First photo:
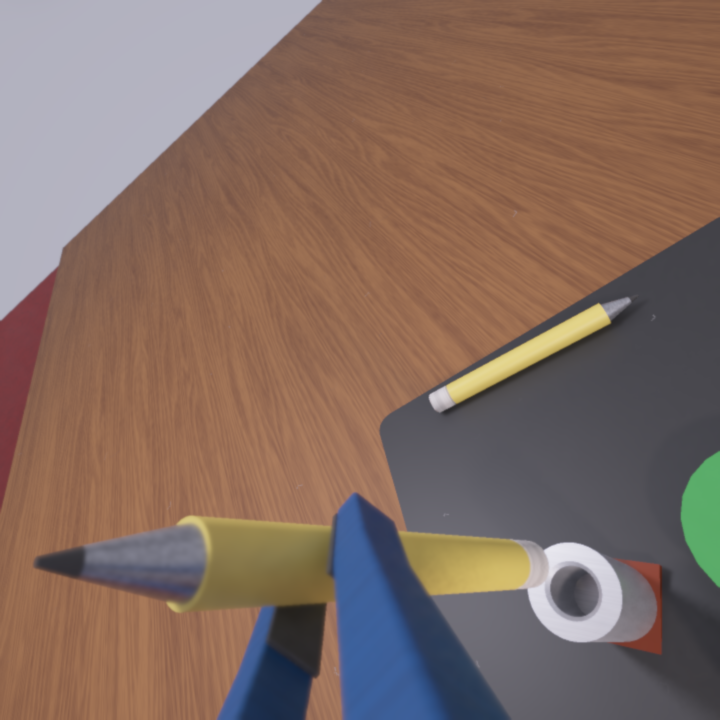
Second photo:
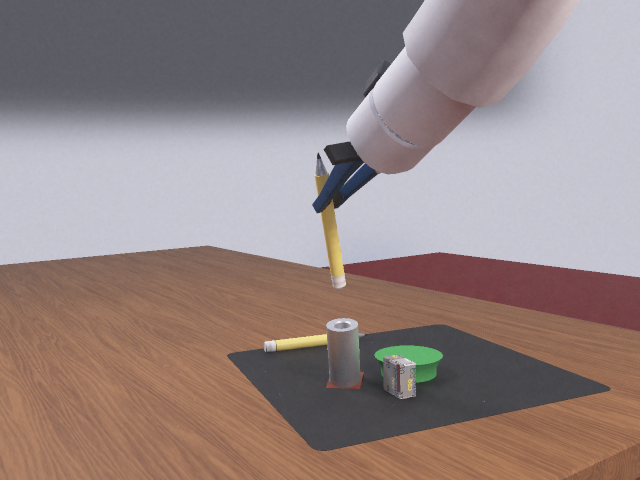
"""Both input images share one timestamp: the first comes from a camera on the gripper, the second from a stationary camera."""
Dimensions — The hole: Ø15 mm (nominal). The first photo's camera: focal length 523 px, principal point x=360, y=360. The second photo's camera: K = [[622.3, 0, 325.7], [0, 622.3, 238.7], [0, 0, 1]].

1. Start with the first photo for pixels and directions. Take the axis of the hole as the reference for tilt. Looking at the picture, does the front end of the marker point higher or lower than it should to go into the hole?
higher

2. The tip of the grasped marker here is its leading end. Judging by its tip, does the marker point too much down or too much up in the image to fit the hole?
up

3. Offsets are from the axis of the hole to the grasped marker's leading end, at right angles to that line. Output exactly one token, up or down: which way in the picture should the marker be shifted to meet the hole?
down

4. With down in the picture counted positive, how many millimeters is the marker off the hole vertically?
-4 mm

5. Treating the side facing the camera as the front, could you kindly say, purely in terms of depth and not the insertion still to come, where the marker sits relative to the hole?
Behind it

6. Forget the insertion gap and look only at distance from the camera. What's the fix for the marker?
Move it toward the camera.

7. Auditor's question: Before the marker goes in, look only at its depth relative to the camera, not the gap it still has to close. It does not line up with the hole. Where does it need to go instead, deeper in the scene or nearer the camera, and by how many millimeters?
Nearer the camera, 1 mm

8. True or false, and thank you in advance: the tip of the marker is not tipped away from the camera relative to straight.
True

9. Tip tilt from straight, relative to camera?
4° toward the camera.
